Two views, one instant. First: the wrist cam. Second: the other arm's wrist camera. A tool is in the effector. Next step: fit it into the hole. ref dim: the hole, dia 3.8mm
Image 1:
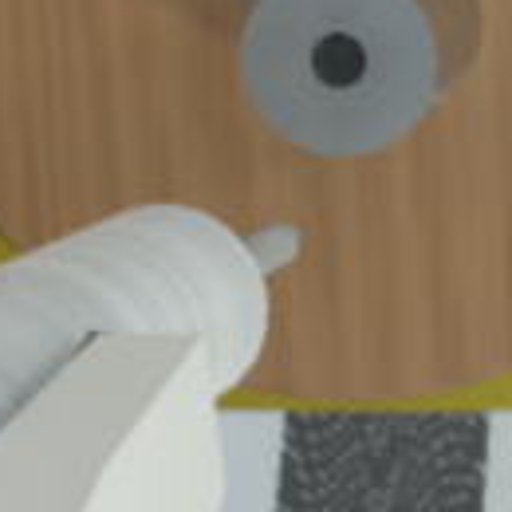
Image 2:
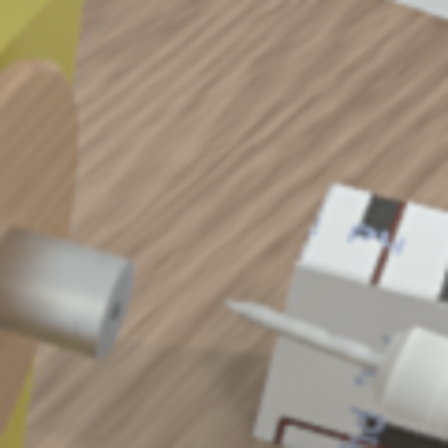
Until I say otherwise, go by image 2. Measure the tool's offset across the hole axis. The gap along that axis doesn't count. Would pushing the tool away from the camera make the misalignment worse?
Yes
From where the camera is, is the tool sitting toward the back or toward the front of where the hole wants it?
back
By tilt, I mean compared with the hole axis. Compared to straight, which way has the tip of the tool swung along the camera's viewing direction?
Away from the camera
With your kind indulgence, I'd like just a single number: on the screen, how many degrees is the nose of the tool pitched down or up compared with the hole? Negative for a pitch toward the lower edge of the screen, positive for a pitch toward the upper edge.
+4°
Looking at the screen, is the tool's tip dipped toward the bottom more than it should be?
No
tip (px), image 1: (295, 233)
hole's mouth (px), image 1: (338, 60)
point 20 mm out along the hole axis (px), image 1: (254, 117)
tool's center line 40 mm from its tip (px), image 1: (40, 376)
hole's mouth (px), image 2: (115, 311)
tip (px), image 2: (223, 302)
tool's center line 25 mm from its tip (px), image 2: (410, 374)
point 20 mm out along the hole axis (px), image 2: (268, 359)
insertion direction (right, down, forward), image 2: [-0.91, -0.32, 0.27]
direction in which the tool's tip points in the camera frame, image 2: [-0.87, -0.39, 0.30]
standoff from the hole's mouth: 11.4 mm
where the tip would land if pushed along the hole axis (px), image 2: (139, 276)
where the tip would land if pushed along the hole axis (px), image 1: (340, 193)
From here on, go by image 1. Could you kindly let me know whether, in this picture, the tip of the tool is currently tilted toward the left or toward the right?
The tip is tilted toward the right.
